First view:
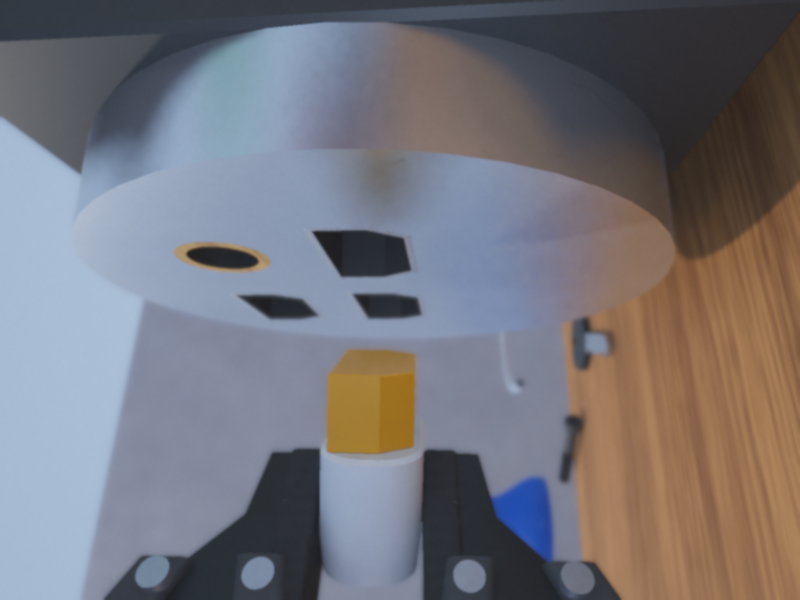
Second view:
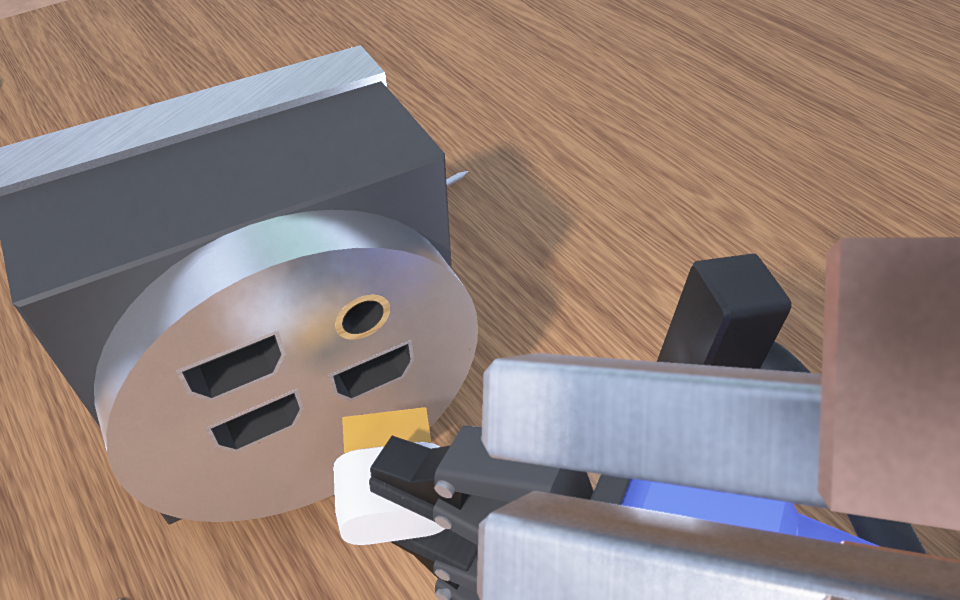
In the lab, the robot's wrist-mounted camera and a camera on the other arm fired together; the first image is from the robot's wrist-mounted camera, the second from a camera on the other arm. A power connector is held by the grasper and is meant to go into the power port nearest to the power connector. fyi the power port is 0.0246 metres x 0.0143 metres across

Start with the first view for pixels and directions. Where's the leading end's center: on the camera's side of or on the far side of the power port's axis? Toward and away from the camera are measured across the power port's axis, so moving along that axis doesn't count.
Far side
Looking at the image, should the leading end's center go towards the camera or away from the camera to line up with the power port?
Towards
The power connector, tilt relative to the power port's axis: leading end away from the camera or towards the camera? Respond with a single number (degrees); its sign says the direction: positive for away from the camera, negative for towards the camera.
-20
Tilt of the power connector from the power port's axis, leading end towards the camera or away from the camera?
Towards
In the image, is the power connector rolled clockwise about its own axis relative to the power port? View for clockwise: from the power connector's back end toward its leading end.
Yes
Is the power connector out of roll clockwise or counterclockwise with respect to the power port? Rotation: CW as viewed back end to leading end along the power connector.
Clockwise
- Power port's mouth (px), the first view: (367, 256)
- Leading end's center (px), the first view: (377, 360)
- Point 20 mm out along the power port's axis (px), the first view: (364, 369)
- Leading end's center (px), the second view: (385, 425)
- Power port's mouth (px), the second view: (374, 373)
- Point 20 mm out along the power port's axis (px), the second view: (401, 421)
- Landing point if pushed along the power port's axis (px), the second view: (361, 382)
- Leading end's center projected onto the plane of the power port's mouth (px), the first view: (379, 263)
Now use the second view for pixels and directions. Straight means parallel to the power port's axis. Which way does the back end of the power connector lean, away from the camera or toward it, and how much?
Toward the camera, 6 degrees.
